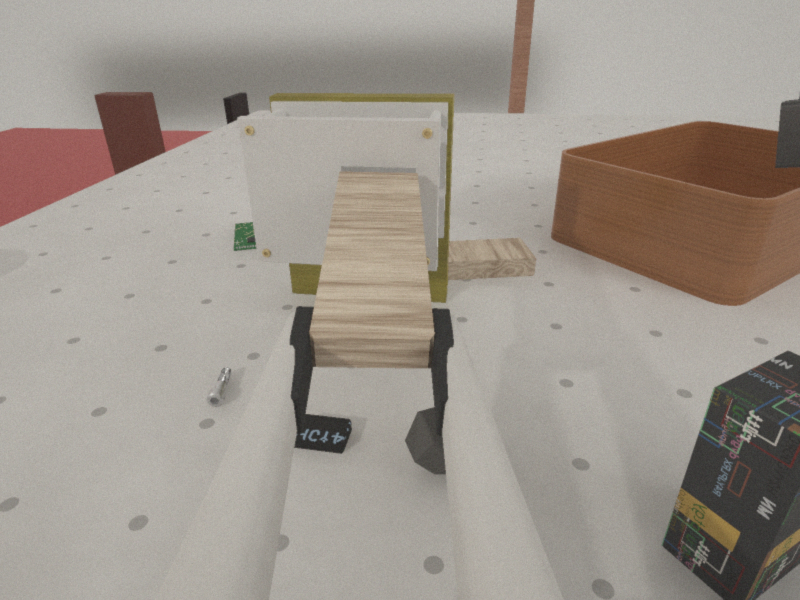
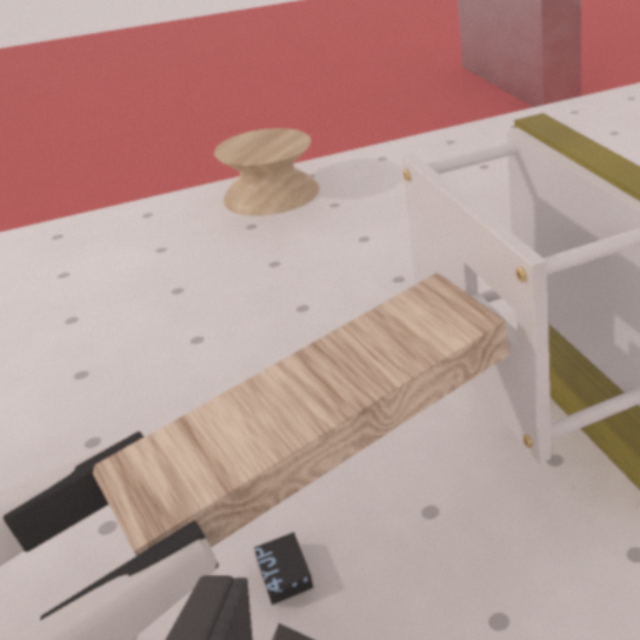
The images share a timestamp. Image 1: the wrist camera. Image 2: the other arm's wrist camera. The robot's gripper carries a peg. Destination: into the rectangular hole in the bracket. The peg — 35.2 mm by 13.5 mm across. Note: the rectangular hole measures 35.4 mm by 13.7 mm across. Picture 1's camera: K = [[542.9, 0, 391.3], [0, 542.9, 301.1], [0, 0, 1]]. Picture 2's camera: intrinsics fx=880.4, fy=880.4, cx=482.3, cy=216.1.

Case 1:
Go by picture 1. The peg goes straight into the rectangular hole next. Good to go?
Not yet. Tilt the peg's tail end 9 degrees left and 7 degrees up in the image, pivoting on its leading end. Twist it 3 degrees counterclockwise, as seen from its tail end. Shift the peg 1 mm left. Then push it straight in.

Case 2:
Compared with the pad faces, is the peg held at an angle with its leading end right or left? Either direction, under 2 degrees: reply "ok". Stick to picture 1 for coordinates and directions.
ok
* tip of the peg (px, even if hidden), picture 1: (378, 185)
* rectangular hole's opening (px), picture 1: (378, 181)
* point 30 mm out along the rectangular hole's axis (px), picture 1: (365, 201)
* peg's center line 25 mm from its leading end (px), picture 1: (377, 209)
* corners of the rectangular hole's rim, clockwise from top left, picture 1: (340, 166), (415, 168), (415, 197), (342, 194)
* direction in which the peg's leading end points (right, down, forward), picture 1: [0.00, -0.59, 0.81]
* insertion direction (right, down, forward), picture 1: [0.16, -0.48, 0.86]
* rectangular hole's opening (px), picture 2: (489, 303)
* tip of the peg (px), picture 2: (474, 310)
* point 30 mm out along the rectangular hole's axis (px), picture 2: (403, 332)
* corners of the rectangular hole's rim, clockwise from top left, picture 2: (463, 261), (516, 311), (518, 349), (466, 296)
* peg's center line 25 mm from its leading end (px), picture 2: (410, 349)
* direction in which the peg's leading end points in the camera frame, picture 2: [0.78, -0.43, 0.45]
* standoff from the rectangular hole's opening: 6 mm
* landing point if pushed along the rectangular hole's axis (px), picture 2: (491, 305)
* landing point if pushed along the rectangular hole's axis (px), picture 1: (380, 181)

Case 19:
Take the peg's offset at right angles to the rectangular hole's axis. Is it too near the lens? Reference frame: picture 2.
Yes

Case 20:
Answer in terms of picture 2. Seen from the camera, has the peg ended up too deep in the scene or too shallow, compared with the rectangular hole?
Too shallow

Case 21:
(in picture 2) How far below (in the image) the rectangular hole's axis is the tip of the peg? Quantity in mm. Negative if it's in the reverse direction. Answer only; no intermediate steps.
1
